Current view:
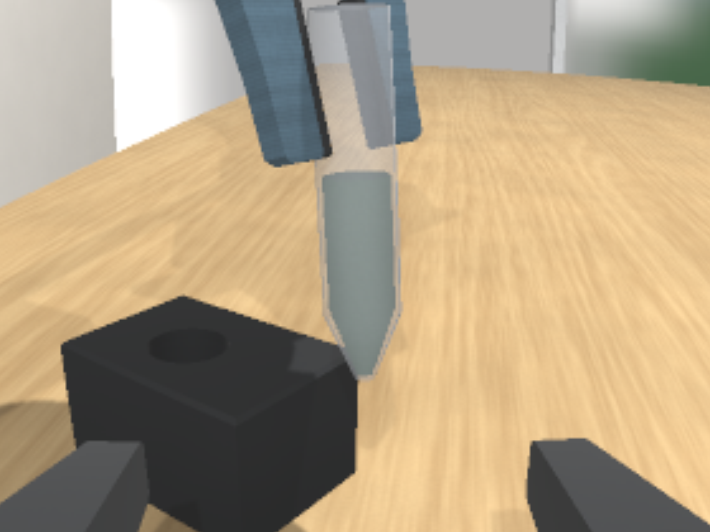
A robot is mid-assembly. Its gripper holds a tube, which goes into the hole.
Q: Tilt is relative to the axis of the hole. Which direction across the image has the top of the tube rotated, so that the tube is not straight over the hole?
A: Left

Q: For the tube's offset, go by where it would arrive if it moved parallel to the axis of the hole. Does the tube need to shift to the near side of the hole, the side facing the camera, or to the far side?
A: far

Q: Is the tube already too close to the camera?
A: Yes

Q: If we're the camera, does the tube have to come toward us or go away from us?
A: away from us

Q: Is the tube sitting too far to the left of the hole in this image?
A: No

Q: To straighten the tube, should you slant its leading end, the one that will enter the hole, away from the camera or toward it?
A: away
